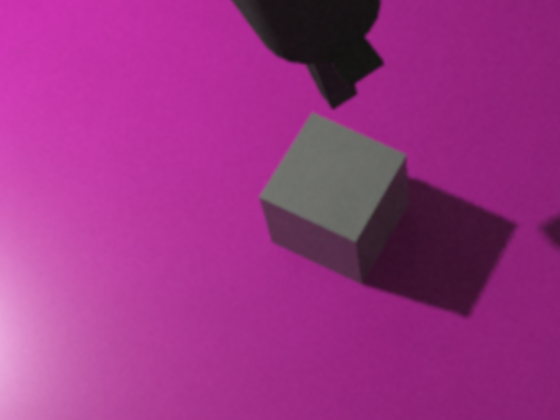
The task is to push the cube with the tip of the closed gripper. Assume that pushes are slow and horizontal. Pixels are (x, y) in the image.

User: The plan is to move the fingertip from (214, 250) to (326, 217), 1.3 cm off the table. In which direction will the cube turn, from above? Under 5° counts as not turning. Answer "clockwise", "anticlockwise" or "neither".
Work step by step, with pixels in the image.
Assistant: In the image, it goes mostly right.
The center of mass is at (337, 199). Projected to the push's height, it's at (339, 213).
The push's line passes through the center of mass.
Pushing right, through the center of mass, slides it with almost no turn.
Answer: neither
